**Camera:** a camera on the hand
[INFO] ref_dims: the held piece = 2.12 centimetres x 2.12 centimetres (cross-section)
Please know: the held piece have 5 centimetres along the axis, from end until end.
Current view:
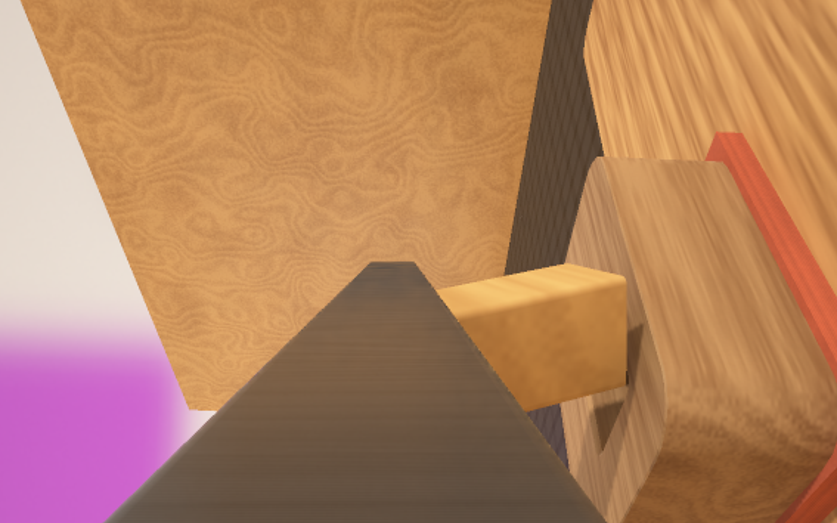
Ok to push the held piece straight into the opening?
No. Tilt the held piece's rear end 14 degrees toward the top of the picture and 17 degrees away from the viewer, pivoting on its leading end. Twist it 29 degrees clockwise, as seen from its rear end. Move the held piece 12.1 mm toward the bottom of the picture and 15.4 mm away from the viewer. Then slide it straight in.
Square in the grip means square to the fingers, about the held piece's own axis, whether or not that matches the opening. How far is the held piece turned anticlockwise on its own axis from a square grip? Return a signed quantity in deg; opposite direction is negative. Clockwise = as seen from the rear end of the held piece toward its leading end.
12
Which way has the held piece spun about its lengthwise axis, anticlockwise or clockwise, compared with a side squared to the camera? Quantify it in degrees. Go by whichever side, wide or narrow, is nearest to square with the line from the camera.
19 degrees clockwise
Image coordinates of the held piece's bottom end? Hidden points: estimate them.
(593, 323)
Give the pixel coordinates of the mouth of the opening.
(604, 381)
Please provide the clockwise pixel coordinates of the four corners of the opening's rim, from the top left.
(609, 304), (628, 384), (598, 456), (584, 379)
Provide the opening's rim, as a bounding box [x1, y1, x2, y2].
[584, 304, 628, 456]
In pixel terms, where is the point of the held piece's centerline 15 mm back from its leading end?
(526, 338)
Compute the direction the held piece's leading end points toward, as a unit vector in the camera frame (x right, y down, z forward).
[0.94, -0.24, 0.25]
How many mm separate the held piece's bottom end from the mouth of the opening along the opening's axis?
7.4 mm
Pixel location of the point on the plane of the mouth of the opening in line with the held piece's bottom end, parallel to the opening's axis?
(631, 324)
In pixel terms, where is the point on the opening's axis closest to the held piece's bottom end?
(571, 380)
